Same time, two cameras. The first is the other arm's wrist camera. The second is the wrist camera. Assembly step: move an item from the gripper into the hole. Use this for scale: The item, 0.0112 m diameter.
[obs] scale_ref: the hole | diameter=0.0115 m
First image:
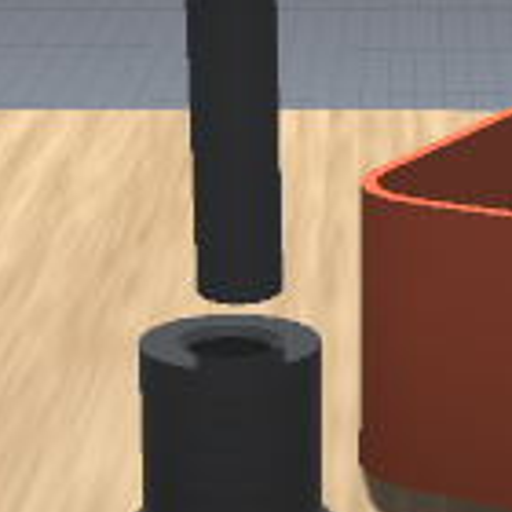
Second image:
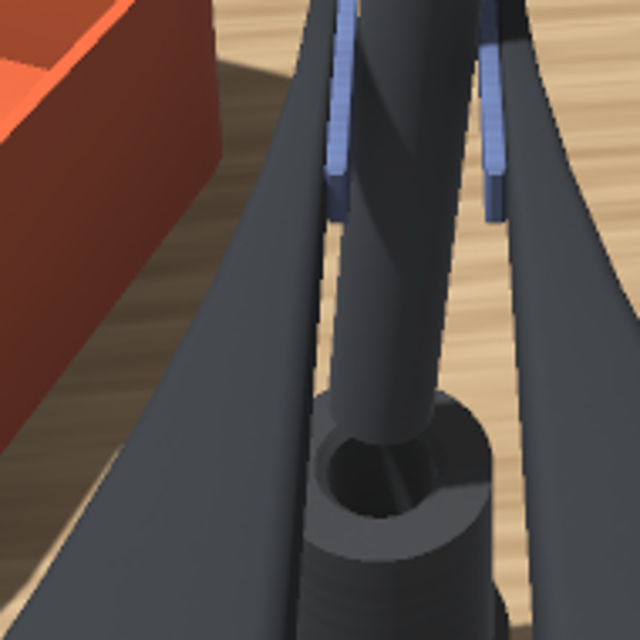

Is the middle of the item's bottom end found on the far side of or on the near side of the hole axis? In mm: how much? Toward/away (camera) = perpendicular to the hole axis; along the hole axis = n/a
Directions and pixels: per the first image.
0 mm
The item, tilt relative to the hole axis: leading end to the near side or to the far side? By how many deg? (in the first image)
Far side, 5.4°
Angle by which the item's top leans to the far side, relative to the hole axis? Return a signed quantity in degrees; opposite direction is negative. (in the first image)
-5.4
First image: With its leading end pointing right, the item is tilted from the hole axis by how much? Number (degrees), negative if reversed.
0.8
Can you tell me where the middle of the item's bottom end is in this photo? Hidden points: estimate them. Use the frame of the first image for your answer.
(239, 288)
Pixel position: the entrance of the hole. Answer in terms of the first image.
(229, 340)
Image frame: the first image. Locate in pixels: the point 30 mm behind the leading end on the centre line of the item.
(232, 61)
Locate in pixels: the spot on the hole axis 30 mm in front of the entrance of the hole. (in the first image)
(225, 111)
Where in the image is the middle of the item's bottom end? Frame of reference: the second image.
(380, 402)
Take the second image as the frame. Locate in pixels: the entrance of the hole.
(381, 463)
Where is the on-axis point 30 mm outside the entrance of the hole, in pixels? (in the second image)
(375, 239)
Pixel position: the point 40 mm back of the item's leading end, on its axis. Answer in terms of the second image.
(412, 87)
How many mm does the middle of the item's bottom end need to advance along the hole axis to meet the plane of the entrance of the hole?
7 mm
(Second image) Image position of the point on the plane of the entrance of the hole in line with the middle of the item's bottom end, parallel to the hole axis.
(382, 452)
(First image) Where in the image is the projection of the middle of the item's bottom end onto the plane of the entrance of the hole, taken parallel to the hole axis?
(240, 341)
